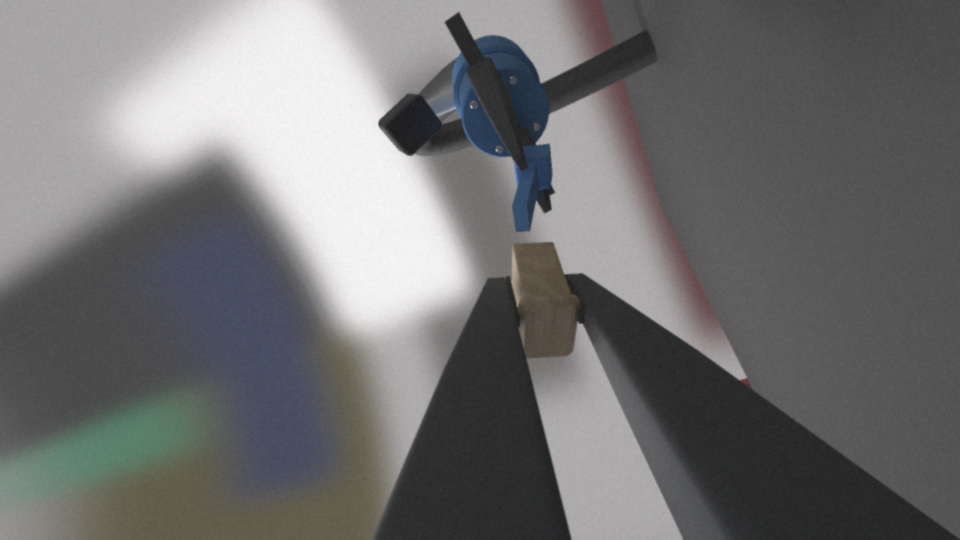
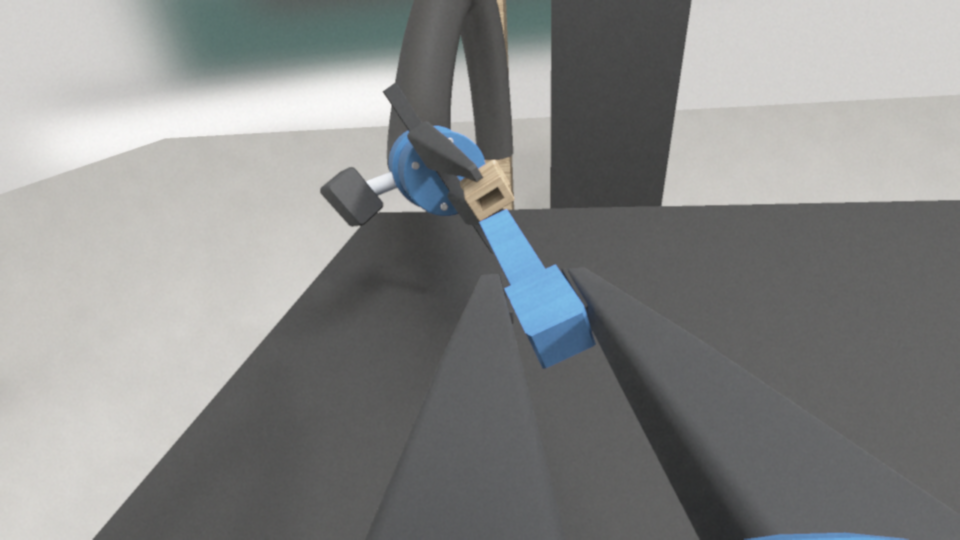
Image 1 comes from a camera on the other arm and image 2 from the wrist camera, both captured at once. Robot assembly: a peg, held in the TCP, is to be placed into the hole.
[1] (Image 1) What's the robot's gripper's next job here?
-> Swing the peg's back end 12 degrees left and 6 degrees towards the camera, pivoting on its tip. Twist it 9 degrees counterclockwise, as seen from its back end. Move the peg 0.6 mm away from the camera. Then push it straight in.

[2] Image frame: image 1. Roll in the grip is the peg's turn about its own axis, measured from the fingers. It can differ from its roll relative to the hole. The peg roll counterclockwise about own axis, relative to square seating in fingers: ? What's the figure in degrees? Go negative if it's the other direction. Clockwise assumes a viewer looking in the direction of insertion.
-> 19

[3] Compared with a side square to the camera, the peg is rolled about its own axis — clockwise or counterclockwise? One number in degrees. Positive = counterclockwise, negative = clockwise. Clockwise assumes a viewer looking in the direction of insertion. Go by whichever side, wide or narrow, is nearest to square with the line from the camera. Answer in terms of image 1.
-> -20

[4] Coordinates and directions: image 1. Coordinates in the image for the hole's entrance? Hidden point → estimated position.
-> (531, 266)

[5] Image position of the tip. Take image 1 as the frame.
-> (521, 218)

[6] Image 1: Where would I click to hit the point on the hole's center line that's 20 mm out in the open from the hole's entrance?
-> (524, 234)

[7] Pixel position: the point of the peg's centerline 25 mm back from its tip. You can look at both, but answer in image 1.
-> (527, 192)

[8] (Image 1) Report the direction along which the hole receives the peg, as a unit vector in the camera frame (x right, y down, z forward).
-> [0.04, 0.60, -0.80]

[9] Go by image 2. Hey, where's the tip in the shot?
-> (495, 221)

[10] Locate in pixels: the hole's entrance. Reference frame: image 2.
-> (489, 199)

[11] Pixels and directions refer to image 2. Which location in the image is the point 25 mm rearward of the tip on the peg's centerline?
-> (515, 256)

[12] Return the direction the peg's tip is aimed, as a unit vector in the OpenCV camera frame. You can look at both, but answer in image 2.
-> [-0.23, -0.56, 0.80]

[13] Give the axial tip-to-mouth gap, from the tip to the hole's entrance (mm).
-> 30.3

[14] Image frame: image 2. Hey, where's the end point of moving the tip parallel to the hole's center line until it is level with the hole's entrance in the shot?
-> (488, 200)

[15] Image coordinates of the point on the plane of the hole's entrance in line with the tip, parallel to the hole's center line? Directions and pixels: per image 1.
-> (532, 264)
